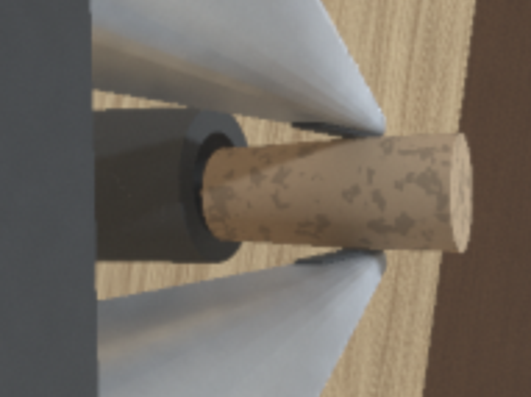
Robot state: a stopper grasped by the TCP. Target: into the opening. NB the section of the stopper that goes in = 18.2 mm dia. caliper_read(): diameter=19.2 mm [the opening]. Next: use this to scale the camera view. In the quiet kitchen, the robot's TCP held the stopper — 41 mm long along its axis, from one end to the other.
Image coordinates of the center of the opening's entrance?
(220, 184)
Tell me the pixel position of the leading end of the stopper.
(224, 194)
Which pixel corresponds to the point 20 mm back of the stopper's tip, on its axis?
(335, 193)
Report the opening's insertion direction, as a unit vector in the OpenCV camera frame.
[-0.98, 0.00, 0.19]
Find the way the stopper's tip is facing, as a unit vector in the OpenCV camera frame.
[-0.98, 0.00, 0.19]
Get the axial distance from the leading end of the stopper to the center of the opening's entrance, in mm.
4.2
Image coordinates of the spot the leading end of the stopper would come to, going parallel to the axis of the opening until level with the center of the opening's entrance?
(202, 194)
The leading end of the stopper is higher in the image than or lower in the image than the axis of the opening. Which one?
lower
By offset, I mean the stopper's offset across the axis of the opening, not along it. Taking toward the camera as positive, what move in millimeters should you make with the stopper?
-6.5 mm
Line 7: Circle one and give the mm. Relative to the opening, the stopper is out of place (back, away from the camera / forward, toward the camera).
Forward, toward the camera, 6.5 mm
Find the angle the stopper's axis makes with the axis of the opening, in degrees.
0.0
